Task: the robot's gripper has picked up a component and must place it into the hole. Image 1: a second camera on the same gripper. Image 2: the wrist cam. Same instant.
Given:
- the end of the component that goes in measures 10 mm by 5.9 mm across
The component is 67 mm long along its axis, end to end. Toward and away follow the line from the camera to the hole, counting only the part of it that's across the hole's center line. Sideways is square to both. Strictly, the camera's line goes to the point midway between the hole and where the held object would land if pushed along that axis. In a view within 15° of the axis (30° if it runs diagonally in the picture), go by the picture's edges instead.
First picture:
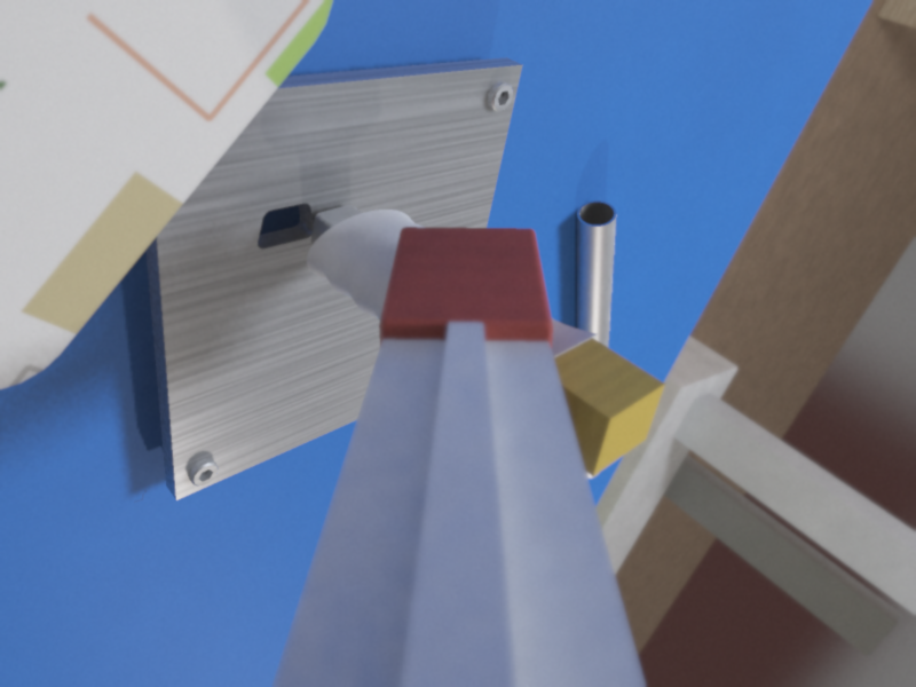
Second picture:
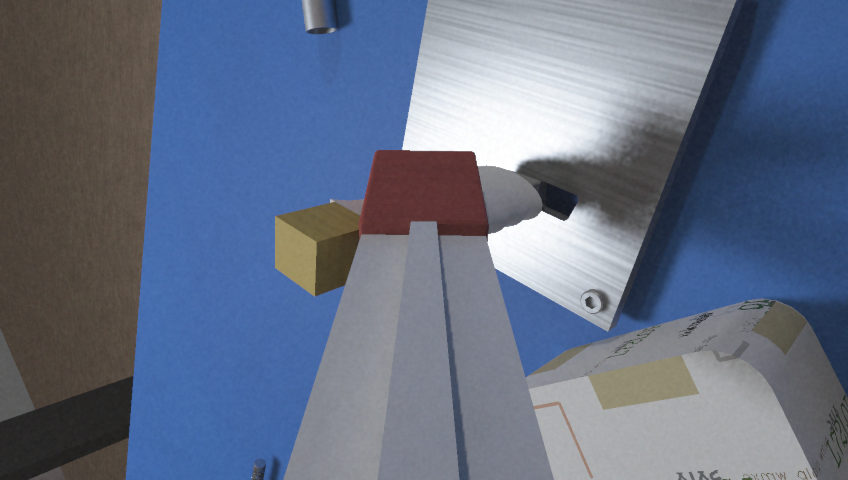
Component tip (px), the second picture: (522, 186)
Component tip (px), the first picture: (333, 223)
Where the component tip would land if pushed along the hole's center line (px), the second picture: (525, 185)
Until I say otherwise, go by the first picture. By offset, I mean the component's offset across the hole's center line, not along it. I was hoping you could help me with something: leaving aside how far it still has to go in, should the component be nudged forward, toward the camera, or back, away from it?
forward
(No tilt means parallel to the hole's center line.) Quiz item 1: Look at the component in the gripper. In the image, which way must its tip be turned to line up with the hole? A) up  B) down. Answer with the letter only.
A
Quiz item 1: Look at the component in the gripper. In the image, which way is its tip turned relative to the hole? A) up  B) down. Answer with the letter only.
B
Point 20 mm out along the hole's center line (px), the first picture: (355, 282)
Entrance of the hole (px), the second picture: (554, 201)
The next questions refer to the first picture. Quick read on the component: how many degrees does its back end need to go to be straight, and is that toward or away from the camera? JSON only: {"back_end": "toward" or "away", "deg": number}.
{"back_end": "away", "deg": 2}
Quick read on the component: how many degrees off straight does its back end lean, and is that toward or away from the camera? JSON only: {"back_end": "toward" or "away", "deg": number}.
{"back_end": "toward", "deg": 2}
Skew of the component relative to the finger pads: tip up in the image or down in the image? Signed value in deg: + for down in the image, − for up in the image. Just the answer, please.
-8
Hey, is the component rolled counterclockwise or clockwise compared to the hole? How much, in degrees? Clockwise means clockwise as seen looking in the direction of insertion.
Counterclockwise, 3°
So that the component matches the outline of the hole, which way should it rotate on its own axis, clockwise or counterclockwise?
Clockwise
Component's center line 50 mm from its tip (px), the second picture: (369, 232)
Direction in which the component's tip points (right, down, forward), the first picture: [-0.67, -0.49, 0.55]
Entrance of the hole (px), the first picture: (286, 225)
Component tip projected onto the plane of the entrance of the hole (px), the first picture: (328, 219)
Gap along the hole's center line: 1 mm
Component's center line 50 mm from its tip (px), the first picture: (536, 365)
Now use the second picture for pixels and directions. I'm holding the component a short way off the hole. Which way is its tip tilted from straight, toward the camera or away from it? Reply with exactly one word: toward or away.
toward
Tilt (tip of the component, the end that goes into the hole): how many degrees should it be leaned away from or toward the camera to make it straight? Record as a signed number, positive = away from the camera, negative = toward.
2°
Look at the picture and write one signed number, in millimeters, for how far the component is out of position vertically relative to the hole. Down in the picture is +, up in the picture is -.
-6 mm
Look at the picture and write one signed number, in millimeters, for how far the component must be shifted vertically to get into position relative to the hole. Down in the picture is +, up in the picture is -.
+6 mm
